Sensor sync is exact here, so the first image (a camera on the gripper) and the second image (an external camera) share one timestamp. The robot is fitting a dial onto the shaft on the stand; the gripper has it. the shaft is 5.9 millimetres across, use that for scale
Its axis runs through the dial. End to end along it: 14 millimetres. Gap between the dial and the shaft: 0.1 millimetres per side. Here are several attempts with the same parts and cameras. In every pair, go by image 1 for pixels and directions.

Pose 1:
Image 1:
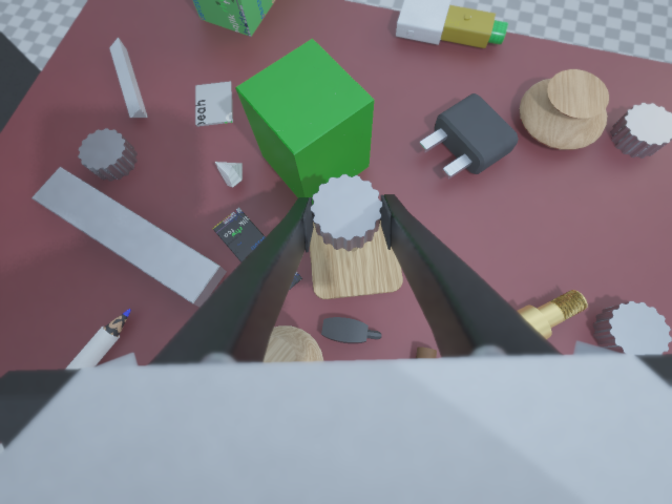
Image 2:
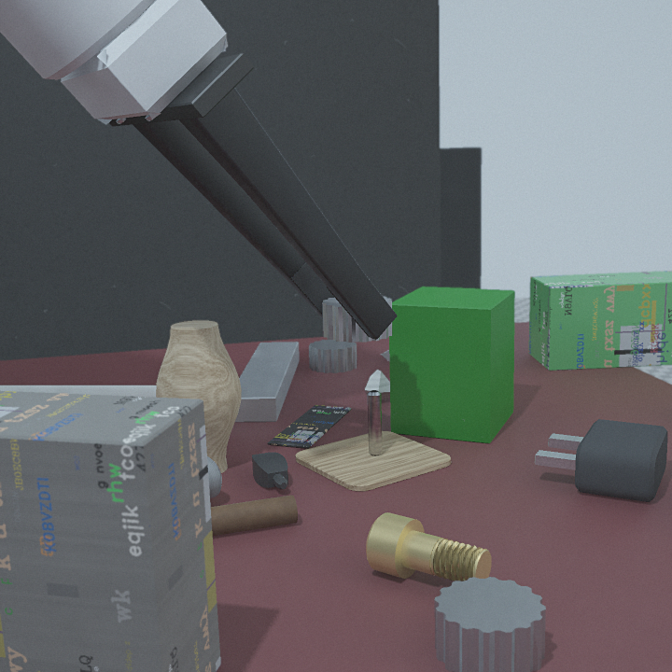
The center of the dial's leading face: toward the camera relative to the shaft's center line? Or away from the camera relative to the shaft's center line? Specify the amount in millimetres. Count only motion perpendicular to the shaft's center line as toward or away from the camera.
5.4 mm toward
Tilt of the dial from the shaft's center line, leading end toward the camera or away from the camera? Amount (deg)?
0°
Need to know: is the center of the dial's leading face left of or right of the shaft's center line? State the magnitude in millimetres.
3.0 mm left
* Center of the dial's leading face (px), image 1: x=346, y=220
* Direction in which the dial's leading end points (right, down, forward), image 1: [0.04, 0.31, 0.95]

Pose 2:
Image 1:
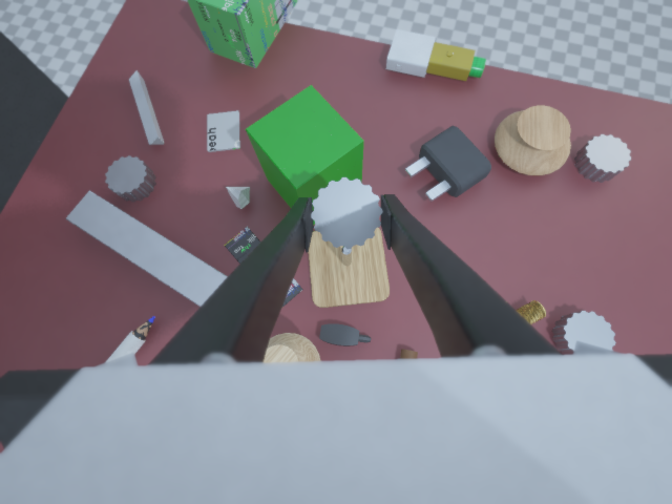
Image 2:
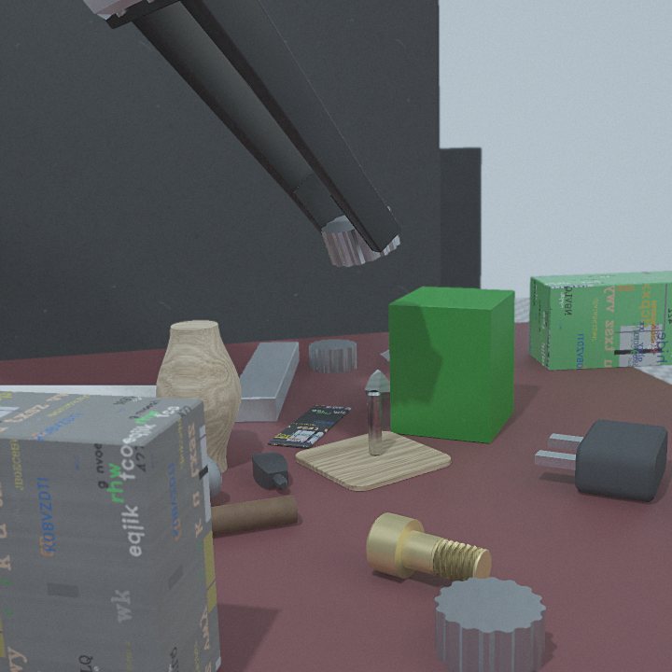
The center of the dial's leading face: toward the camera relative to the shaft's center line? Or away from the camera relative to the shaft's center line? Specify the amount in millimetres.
2.9 mm toward
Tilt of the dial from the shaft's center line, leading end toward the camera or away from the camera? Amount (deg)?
19° away
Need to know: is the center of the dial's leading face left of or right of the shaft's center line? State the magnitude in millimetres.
0.9 mm right
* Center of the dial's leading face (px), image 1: x=346, y=215
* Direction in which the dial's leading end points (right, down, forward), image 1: [0.04, -0.04, 1.00]
